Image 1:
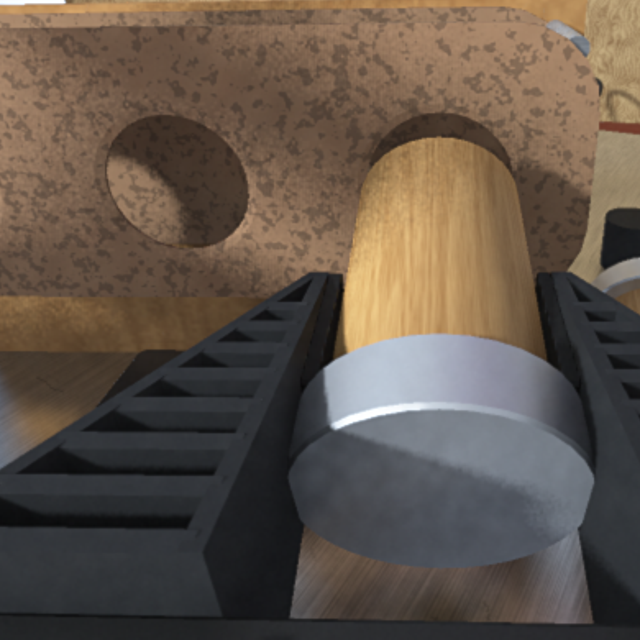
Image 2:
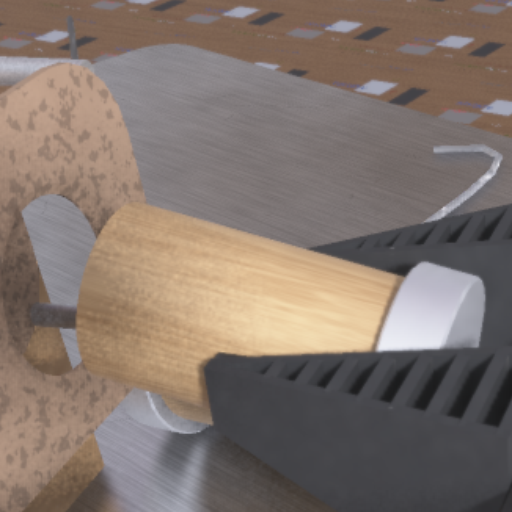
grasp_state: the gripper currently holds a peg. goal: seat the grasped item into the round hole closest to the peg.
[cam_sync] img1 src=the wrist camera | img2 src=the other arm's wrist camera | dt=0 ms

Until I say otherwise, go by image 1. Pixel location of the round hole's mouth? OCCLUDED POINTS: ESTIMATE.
x=439, y=186

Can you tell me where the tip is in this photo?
x=438, y=206

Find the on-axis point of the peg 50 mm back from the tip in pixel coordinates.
x=439, y=420

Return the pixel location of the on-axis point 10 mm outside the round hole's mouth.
x=439, y=203

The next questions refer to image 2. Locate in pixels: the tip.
x=121, y=290

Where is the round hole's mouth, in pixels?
x=62, y=286

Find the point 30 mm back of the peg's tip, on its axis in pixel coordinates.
x=281, y=336

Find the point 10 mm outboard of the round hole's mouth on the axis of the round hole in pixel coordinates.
x=112, y=290

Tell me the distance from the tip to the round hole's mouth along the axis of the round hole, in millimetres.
11.8 mm

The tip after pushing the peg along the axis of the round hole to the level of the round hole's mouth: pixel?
x=61, y=286

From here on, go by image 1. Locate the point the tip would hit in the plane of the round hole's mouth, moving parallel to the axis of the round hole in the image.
x=439, y=185

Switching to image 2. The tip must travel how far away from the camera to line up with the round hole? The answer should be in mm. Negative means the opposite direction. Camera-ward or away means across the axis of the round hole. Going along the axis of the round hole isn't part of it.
0.2

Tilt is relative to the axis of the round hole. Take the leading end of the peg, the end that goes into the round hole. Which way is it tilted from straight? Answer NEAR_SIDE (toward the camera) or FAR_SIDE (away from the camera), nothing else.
NEAR_SIDE

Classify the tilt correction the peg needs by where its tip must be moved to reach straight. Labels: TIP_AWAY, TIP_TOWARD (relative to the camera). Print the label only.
TIP_AWAY

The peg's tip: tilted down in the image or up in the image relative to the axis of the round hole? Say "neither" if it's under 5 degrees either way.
Up

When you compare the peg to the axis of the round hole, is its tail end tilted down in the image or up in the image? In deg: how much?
Down, 11 degrees

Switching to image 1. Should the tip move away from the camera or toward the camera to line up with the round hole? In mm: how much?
Away, 0.1 mm
